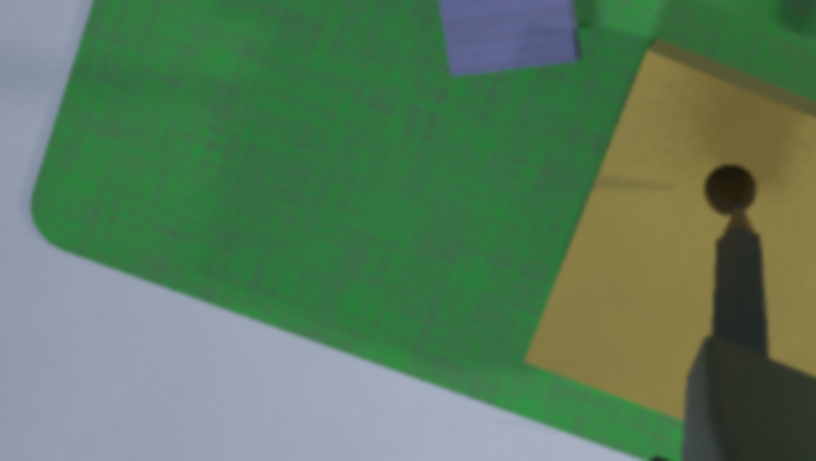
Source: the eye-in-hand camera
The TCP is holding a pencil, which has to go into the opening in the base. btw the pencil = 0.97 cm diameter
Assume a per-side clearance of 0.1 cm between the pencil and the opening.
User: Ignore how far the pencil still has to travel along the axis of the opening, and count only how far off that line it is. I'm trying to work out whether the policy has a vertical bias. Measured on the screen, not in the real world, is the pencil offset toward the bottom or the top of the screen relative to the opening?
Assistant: Bottom

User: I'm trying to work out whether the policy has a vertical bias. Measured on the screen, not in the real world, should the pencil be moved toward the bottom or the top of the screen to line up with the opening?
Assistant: Top

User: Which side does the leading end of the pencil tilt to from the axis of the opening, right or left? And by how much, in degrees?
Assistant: 1.1 degrees right

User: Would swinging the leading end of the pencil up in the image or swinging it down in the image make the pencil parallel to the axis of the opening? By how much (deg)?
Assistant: 7.8 degrees down

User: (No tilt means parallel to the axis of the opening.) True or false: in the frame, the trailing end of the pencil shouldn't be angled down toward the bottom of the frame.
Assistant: True

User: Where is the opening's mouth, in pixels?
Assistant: (730, 190)

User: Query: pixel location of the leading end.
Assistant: (739, 204)

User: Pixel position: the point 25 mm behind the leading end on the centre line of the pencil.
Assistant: (739, 253)

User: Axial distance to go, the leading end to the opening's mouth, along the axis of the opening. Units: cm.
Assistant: Hard to tell when looking along the axis: about 0.20 to 2.40 cm. A look from the side would help.

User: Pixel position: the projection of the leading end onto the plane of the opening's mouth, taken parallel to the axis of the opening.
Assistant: (738, 197)
